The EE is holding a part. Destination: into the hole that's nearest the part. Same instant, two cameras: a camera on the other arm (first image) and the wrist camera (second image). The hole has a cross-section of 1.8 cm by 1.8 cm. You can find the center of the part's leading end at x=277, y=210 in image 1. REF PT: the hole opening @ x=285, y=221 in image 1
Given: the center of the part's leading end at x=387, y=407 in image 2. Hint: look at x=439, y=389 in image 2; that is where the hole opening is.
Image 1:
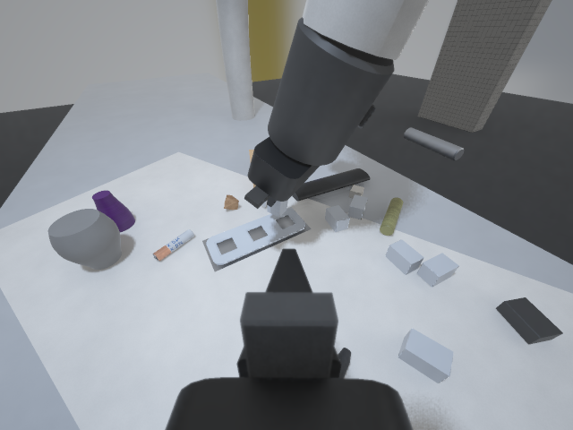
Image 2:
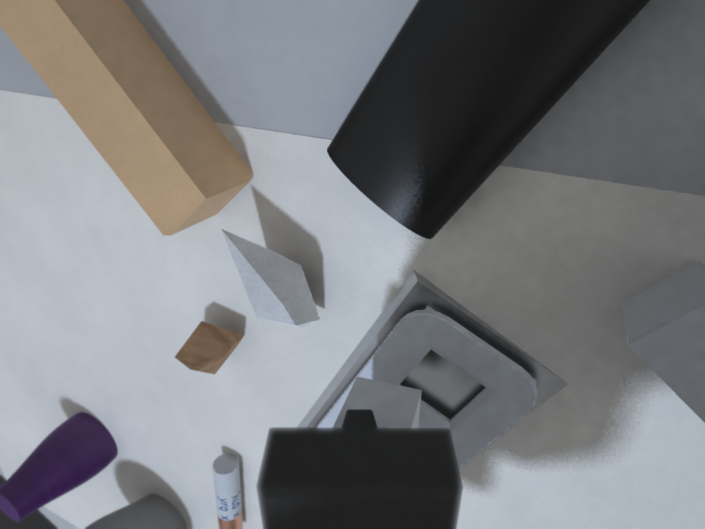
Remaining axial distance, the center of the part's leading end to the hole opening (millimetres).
11.3 mm
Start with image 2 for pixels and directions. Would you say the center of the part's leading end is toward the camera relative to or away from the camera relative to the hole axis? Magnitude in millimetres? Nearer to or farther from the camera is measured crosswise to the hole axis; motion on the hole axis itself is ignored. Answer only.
2.5 mm away
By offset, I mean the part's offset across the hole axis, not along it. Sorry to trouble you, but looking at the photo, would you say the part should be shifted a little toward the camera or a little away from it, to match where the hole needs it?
toward
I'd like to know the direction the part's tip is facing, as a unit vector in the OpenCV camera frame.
[0.30, -0.41, 0.86]
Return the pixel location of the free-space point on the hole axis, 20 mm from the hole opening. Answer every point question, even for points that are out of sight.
x=422, y=444
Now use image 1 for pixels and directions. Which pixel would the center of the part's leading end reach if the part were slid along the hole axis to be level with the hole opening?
x=277, y=217
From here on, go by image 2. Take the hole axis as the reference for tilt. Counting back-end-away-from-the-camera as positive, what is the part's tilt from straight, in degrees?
-3 degrees
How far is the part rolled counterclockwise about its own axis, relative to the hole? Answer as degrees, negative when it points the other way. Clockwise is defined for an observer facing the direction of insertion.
28
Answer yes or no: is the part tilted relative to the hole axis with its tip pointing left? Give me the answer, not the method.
yes
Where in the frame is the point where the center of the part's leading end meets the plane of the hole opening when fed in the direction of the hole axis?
x=399, y=380
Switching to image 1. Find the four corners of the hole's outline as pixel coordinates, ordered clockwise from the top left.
x=275, y=219, x=287, y=214, x=295, y=223, x=282, y=228
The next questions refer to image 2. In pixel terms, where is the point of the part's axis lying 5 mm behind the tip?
x=383, y=420
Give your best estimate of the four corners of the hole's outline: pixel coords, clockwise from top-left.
x=430, y=351, x=486, y=390, x=448, y=425, x=396, y=388
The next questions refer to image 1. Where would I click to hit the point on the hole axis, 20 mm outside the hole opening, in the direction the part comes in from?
x=285, y=208
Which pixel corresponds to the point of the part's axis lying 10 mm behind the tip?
x=277, y=204
